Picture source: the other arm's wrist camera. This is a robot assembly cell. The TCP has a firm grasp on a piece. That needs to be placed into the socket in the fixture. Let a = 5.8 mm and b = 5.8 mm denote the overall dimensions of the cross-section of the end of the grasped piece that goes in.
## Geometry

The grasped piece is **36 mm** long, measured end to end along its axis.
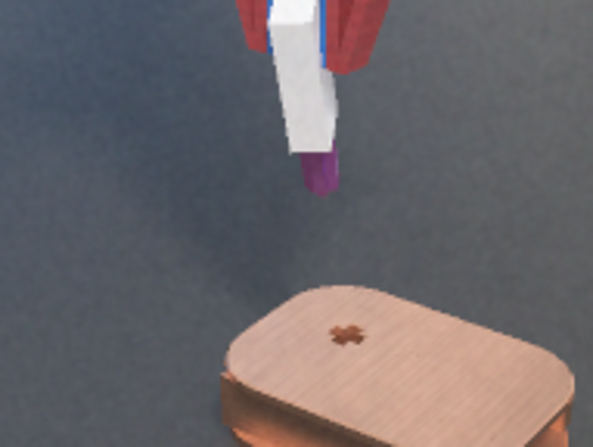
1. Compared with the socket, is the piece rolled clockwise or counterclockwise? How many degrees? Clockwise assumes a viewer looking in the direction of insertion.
Hard to tell from this view: probably between 10.0 degrees counterclockwise and 51.0 degrees counterclockwise. A closer look or another angle would help.

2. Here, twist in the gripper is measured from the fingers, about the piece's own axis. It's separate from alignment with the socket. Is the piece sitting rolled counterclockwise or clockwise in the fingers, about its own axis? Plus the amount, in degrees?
Unclear from this view: probably between 3.0 degrees clockwise and 39.0 degrees counterclockwise. I'd look again from closer, or from another side.

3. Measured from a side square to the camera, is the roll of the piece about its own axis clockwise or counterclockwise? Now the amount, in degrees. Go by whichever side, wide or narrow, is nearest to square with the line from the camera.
Can't tell exactly from this view: somewhere between 30.0 degrees clockwise and 11.0 degrees counterclockwise. A closer look or another angle would help.

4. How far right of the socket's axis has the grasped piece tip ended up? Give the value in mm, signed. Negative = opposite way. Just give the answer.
-3.9

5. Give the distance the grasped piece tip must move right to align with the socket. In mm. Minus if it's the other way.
3.9

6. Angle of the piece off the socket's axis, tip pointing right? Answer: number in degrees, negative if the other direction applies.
6.7

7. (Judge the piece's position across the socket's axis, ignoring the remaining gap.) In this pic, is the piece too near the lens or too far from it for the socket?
Too far

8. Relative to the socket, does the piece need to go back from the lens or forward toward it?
Forward toward the lens, 6.7 mm.

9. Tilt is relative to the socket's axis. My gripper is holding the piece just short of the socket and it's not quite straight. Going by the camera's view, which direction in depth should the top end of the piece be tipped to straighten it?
Away from the camera

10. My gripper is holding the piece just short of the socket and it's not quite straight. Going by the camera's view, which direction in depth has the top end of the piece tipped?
Toward the camera

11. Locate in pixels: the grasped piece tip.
(323, 189)

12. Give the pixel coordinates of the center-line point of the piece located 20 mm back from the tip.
(308, 91)

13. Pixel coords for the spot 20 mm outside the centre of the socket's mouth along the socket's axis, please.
(347, 232)

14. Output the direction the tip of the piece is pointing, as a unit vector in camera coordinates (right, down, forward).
[0.09, 0.71, 0.70]

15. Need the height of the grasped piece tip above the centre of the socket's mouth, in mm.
24.8

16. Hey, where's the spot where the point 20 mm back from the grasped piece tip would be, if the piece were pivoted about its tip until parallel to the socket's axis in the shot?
(322, 78)

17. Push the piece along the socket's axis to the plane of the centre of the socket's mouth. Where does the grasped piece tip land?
(324, 314)

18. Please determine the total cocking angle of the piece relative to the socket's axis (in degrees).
13.6
